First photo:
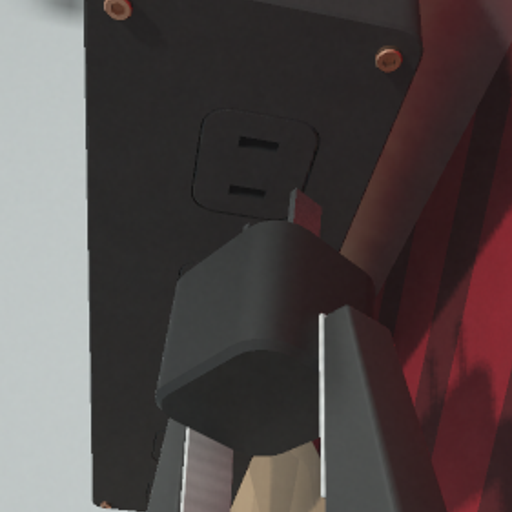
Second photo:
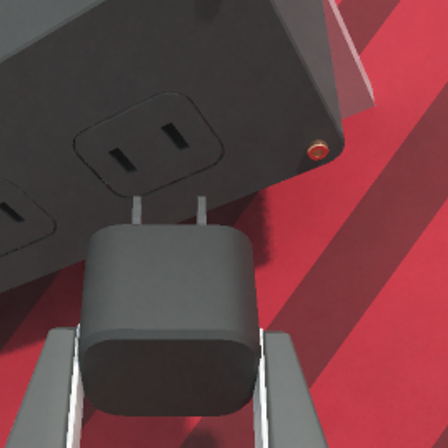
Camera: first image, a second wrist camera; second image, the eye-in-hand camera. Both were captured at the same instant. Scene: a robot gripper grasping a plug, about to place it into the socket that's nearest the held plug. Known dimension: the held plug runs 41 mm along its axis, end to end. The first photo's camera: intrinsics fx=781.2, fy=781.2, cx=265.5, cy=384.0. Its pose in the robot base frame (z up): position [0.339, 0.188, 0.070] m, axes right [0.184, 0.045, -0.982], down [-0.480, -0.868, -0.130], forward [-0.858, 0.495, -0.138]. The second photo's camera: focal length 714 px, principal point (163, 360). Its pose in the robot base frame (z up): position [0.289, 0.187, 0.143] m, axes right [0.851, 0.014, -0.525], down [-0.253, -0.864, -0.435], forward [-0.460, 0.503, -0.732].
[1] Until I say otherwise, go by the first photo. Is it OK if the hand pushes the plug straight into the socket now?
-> Not yet. Swing the plug's tail end 3° right and 3° to the far side, pivoting on its tip. Twist it 32° counterclockwise, as seen from its tail end. Move the plug 6 mm left and 1 mm to the far side. Then push it straight in.
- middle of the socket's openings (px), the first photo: (252, 169)
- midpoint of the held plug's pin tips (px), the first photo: (281, 215)
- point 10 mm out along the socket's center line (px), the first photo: (249, 208)
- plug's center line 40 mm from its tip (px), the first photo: (262, 401)
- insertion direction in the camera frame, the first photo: [0.05, -0.87, 0.50]
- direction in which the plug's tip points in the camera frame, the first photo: [0.09, -0.84, 0.54]
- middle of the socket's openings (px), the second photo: (148, 149)
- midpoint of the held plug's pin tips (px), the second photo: (169, 207)
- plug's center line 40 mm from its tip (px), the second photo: (169, 373)
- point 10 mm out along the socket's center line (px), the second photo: (147, 185)
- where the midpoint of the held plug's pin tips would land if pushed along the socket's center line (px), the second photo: (169, 164)
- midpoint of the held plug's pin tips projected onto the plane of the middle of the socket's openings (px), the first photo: (284, 168)
